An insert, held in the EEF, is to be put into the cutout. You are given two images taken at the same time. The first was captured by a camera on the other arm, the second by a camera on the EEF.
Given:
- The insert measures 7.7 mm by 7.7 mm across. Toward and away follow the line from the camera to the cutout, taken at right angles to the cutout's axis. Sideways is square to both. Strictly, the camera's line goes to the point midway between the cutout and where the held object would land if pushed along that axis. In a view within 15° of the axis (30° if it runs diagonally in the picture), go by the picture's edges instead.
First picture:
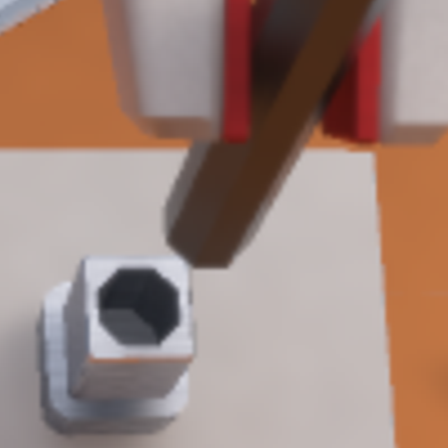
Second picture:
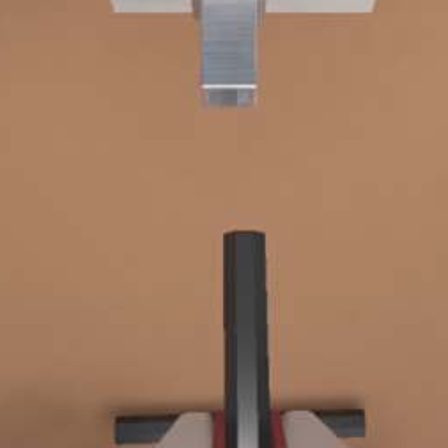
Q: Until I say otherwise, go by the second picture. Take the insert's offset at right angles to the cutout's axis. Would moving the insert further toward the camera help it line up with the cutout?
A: No
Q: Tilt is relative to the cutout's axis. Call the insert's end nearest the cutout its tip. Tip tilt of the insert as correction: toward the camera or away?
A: As correction, the tip should be tilted 3° toward the camera.
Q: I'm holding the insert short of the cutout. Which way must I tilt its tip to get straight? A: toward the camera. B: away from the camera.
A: A
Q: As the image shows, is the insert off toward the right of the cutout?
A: Yes
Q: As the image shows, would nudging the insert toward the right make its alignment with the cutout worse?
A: Yes
